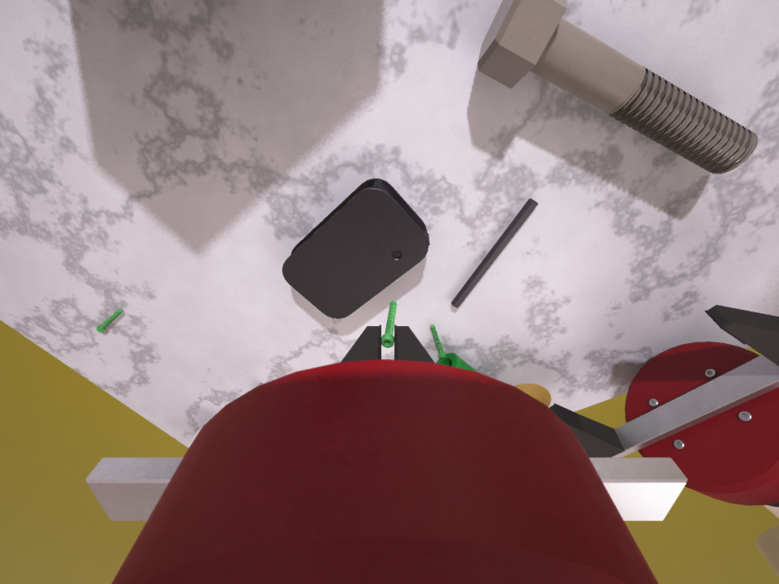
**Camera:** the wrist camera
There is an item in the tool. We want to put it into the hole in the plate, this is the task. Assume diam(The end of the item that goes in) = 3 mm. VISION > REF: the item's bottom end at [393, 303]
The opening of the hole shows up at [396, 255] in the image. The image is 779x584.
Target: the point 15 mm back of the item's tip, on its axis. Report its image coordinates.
[390, 324]
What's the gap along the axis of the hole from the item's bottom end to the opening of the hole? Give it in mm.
46.9 mm
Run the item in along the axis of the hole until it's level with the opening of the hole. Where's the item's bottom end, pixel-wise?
[396, 254]
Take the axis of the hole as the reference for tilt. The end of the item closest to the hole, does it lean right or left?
It leans right.
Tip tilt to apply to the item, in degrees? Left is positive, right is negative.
+2.7°
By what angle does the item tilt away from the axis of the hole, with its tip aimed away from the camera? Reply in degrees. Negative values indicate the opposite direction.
1.3
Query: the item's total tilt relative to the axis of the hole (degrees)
3.0
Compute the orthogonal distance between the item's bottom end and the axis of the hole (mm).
0.4
